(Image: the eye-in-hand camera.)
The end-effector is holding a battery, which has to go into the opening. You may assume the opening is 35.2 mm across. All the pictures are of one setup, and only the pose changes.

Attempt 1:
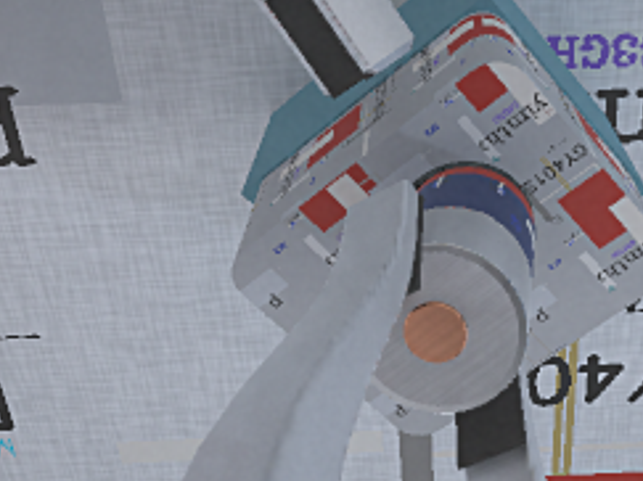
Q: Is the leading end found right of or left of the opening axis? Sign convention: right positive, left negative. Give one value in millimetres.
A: 1
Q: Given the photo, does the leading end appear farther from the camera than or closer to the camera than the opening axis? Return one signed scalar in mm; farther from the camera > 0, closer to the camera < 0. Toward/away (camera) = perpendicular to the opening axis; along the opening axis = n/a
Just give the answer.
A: 0
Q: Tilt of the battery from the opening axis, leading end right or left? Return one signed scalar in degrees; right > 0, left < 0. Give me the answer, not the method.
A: 8
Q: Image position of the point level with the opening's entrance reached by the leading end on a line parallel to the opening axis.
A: (468, 221)
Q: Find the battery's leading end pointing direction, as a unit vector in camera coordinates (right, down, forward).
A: [0.13, -0.22, 0.97]
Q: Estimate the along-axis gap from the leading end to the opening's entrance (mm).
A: 5 mm

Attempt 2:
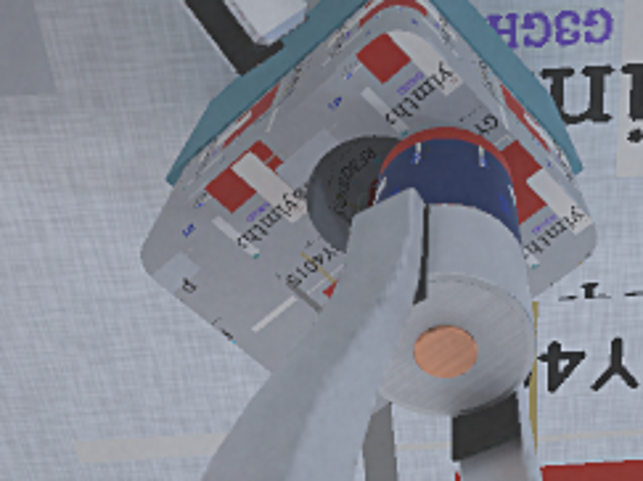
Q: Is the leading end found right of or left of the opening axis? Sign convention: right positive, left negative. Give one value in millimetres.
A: 17
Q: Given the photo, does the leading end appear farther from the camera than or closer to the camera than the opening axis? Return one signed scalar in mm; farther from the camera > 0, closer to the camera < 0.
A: -4
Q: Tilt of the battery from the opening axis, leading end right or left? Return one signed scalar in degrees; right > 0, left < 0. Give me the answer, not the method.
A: 2
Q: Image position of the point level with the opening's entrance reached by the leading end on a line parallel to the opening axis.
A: (444, 185)
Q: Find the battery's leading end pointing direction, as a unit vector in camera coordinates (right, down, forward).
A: [0.00, -0.46, 0.89]
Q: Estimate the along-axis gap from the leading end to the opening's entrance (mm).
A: 1 mm

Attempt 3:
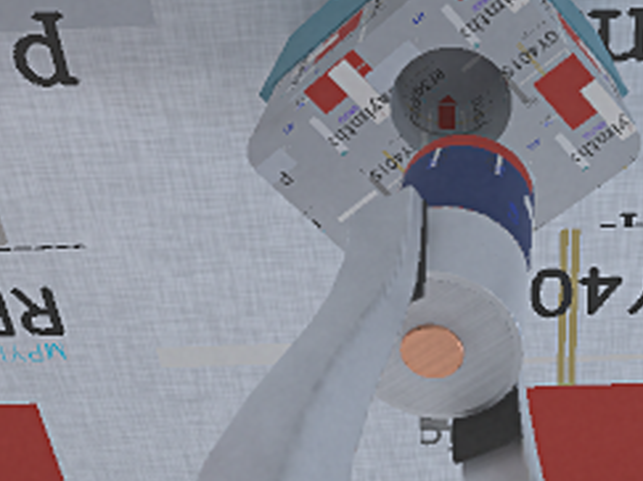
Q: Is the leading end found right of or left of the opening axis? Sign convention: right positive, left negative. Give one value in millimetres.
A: 4
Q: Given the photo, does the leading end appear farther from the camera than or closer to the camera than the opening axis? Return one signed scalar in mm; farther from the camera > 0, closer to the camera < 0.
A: 6
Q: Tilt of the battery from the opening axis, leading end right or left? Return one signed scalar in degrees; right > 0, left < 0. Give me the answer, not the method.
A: 7
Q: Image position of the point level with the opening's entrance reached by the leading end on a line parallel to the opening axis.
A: (463, 125)
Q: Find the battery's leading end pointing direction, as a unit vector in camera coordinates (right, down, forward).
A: [0.13, -0.43, 0.90]
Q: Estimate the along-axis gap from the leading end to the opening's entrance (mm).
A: 41 mm
